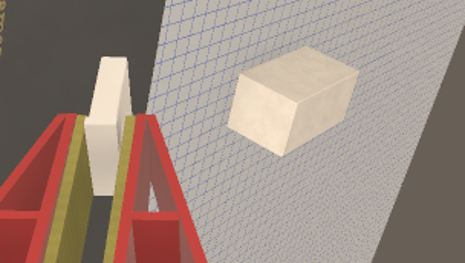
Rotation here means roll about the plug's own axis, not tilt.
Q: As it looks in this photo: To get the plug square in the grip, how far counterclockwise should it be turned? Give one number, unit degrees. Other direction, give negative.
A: 0
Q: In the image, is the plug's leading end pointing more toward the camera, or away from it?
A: Away
